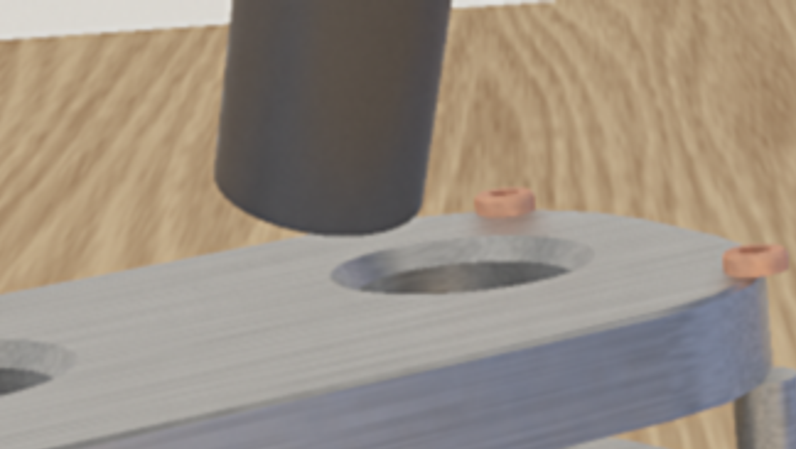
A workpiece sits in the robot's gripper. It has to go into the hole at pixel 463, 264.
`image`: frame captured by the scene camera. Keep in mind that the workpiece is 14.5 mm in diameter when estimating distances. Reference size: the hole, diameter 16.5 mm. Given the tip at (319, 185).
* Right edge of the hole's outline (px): (572, 254)
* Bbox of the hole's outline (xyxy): [352, 240, 572, 289]
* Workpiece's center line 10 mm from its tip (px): (335, 56)
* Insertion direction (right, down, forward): [0.05, 0.95, 0.31]
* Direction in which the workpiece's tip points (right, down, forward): [-0.23, 0.81, 0.54]
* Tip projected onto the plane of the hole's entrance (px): (334, 318)
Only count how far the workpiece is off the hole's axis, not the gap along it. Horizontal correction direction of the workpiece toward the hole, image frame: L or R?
R
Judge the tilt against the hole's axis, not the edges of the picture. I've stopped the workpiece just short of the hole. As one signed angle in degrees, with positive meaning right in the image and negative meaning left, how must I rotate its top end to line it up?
-12°
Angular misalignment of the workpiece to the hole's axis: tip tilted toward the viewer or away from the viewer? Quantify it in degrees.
18 deg away
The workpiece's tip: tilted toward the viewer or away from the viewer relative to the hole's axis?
Away
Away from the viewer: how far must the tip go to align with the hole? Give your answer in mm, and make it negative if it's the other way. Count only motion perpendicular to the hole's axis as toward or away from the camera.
+14
